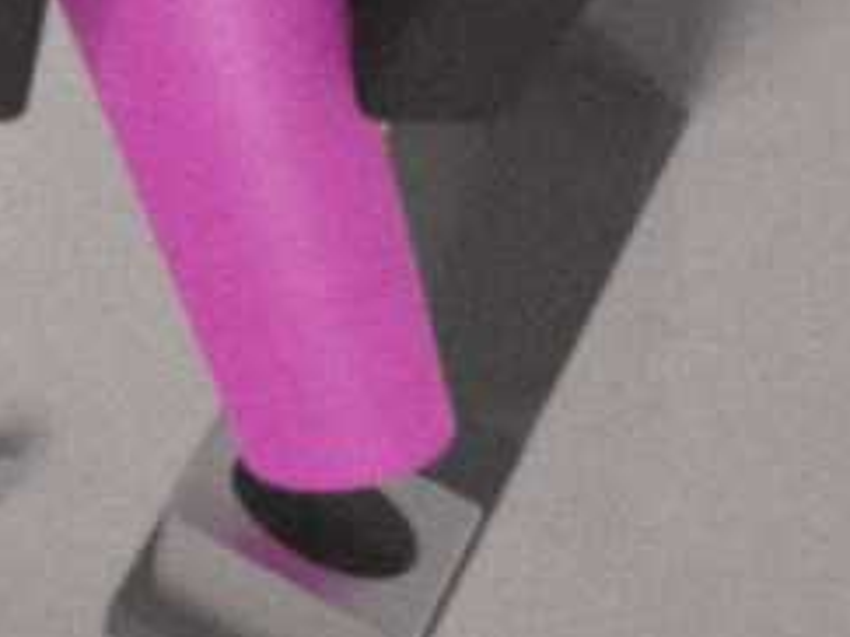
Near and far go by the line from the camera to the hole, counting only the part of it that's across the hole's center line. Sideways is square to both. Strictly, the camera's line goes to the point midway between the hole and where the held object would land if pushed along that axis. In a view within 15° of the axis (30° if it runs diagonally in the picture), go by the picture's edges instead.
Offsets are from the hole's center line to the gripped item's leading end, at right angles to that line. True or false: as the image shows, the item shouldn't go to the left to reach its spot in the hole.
True
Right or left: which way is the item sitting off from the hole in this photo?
left
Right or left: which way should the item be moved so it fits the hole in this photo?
right
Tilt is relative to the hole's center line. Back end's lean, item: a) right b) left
b
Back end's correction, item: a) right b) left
a
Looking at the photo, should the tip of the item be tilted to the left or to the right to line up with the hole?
To the left.
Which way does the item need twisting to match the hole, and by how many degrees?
Clockwise, 33°
